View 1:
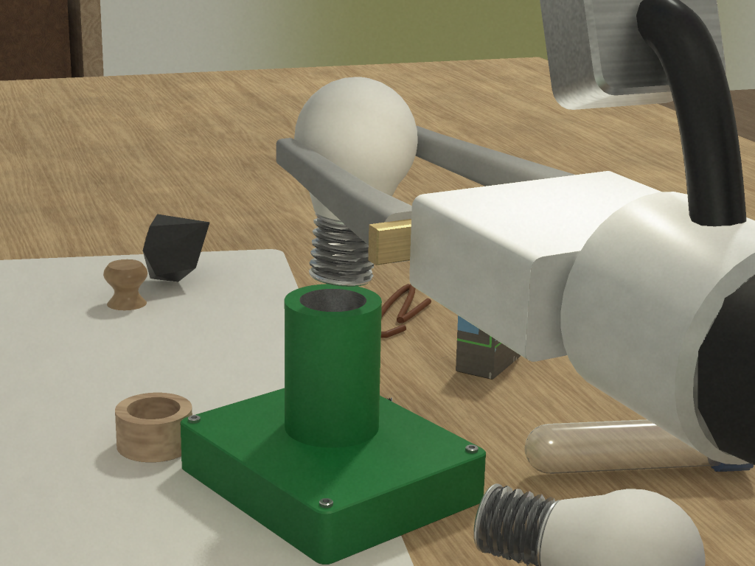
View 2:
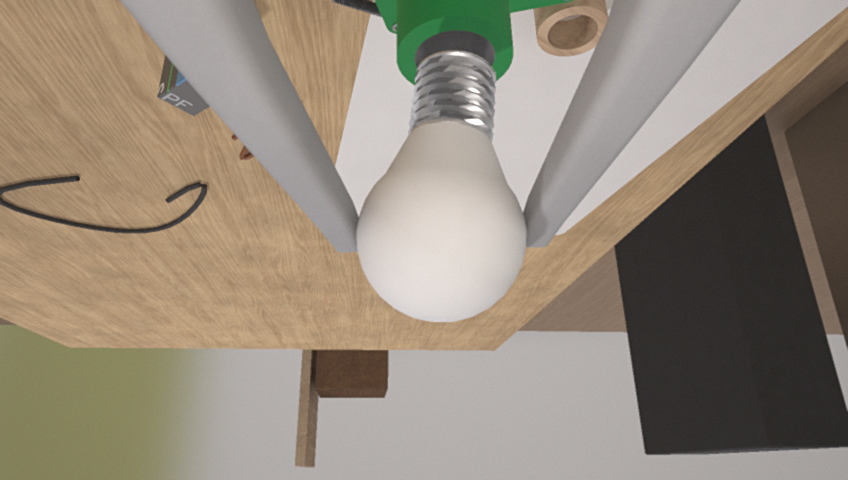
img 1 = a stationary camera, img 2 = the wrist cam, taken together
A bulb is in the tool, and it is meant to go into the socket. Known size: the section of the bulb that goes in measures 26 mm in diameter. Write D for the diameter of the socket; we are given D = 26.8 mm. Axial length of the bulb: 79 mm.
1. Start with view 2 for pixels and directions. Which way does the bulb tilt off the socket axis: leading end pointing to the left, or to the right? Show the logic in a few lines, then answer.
Leading end at [455, 75]
50 mm back along its center line: [442, 220]
If it were straight, that would be at [462, 220]
The difference has a component of 19.3 px to the left
At about 3.54 px/mm, that's 19.3 / 3.54 = 5.5 mm
Its rear end leans asin(5.5 / 50) = 6° that way, so its leading end points to the right
Final answer: right
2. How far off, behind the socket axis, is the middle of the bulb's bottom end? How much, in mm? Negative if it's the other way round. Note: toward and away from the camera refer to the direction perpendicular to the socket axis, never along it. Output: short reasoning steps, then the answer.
View 2: leading end at [455, 75], socket at [454, 58]
View 1: leading end at [340, 277], socket at [333, 300]
Let g be the gap along the axis, d the offset away from view 2's camera, and s the offset to the right in view 2
s ≈ 0.2 mm
In view 2 it looks 5.1 mm out along the axis: 0.77 g + 0.64 d = 5.1
In view 1 it looks 2.7 mm across the axis (right is positive): -0.48 d - 0.88 s = 2.7
Solving: g = 11.6 mm, d = -6.0 mm
Final answer: -6.0
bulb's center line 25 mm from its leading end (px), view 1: [347, 215]
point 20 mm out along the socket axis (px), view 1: [333, 252]
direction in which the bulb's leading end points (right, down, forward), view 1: [-0.12, 0.95, 0.28]
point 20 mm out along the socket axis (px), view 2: [456, 109]
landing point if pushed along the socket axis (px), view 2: [454, 46]
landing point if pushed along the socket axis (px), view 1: [339, 304]
